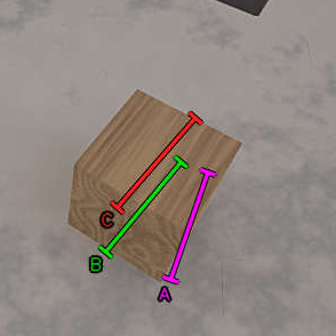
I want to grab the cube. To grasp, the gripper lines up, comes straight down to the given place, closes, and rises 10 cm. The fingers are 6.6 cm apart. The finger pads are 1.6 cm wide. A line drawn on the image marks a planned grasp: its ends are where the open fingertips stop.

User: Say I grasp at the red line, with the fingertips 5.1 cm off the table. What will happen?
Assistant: It's held firmly, and lifts cleanly.
